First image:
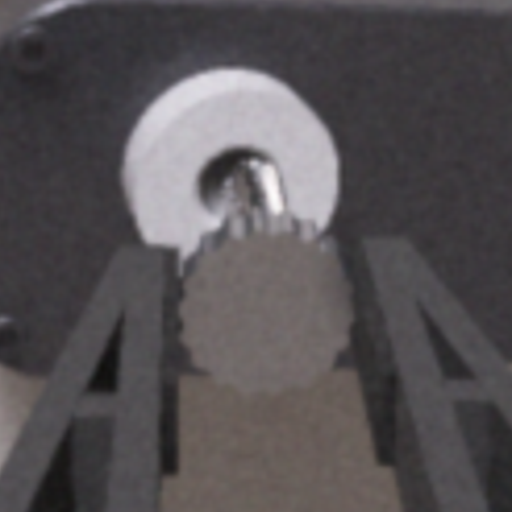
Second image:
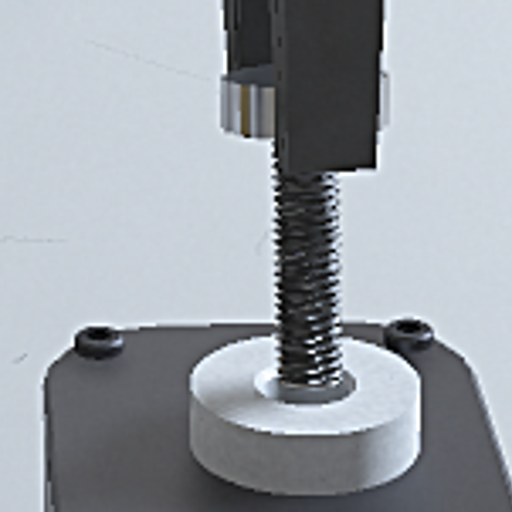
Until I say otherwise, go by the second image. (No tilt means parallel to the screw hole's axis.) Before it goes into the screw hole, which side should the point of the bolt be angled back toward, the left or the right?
It should be angled back toward the left.
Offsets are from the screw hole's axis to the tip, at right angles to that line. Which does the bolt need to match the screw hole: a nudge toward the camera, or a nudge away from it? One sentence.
It needs a nudge away from the camera.
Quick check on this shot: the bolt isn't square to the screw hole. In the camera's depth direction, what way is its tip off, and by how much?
Toward the camera, 12°
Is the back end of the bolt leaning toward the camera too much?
No
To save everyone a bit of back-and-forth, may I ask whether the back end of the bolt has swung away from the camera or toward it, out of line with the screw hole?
Away
